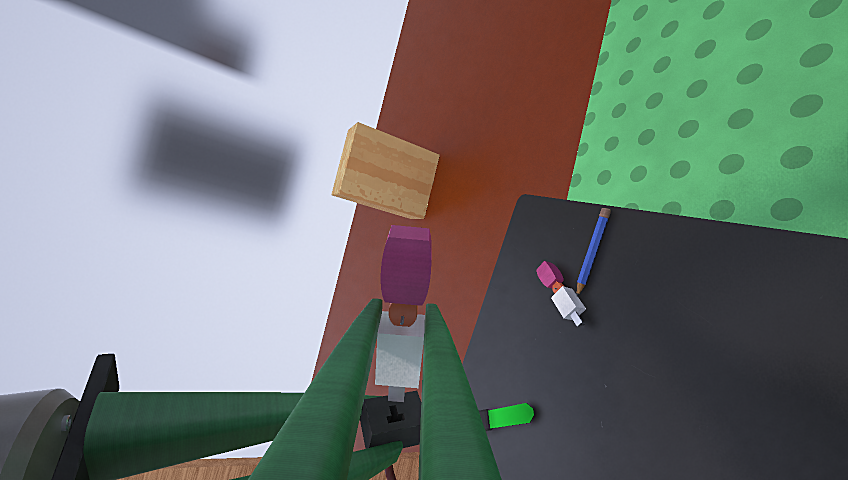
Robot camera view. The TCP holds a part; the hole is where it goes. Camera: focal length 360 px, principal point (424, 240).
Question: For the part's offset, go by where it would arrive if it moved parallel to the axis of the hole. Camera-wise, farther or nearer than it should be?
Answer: Farther
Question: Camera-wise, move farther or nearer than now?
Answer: Nearer
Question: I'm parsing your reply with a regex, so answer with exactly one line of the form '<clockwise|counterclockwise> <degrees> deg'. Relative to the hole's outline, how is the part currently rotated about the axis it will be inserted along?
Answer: clockwise 21.3 deg
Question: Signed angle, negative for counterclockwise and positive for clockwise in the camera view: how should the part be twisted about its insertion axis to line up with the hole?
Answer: -21.3°
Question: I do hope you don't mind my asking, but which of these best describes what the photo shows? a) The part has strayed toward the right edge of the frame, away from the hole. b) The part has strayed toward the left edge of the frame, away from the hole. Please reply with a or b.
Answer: b
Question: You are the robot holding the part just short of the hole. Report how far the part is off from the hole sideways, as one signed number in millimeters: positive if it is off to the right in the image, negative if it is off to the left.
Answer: -1.3 mm
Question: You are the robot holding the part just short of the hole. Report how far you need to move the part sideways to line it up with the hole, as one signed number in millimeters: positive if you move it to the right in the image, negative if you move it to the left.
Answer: +1.3 mm
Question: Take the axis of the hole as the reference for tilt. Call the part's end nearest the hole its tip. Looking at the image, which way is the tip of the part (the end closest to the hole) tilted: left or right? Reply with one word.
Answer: right
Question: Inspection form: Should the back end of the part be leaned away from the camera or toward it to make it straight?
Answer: The back end should be leaned 5.5° toward the camera.
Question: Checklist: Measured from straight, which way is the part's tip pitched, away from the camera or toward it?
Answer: The tip is pitched 5.5° toward the camera.
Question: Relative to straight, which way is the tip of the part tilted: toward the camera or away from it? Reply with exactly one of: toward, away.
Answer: toward
